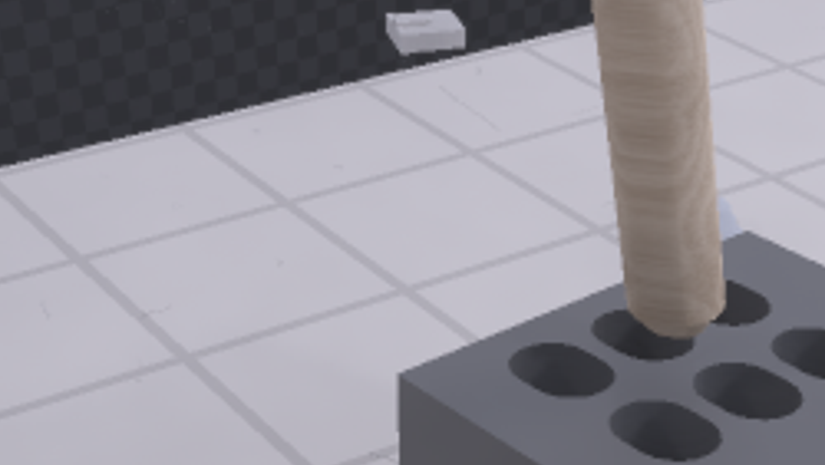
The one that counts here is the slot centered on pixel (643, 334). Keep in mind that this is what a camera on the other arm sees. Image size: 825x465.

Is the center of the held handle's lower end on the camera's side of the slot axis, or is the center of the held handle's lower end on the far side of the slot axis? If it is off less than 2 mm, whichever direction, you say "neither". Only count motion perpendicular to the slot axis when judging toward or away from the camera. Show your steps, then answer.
Leading end at [677, 324], slot at [643, 334]
Gap along the axis ≈ 6.6 mm
Pushed straight in, it lands at [674, 362]
Its miss has a component of 26.0 px towards the camera
Scale that way ≈ 3.19 px/mm
Offset = 26.0 / 3.19 = 8.2 mm
Final answer: Camera's side
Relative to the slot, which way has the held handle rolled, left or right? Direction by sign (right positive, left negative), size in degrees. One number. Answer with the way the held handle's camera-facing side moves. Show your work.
Across its leading end, its midline runs from [650, 319] to [705, 328]
Matched to the slot, that would run from [656, 313] to [698, 334]
So it's rolled about 24° right
Final answer: +24
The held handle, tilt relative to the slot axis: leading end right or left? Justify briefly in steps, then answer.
Leading end at [677, 324]
30 mm back along its center line: [661, 151]
If it were straight, that would be at [690, 137]
The difference has a component of 28.6 px left
At about 7.13 px/mm, that's 28.6 / 7.13 = 4.0 mm
Its rear end leans asin(4.0 / 30) = 8° that way, so its leading end points right
Final answer: Right
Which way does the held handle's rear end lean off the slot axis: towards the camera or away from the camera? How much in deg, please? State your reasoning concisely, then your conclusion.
If it were straight, the held handle would be seen about 61° from end-on
It's seen about 54° from end-on
Its rear end leans 61 - 54 = 7° towards the camera, so its leading end points away from the camera
Final answer: Towards, 7°
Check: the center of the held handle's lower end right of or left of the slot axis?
Right
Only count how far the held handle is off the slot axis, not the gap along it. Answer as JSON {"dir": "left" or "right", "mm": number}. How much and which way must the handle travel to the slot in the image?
{"dir": "left", "mm": 5.2}
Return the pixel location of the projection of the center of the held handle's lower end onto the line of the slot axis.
[645, 296]
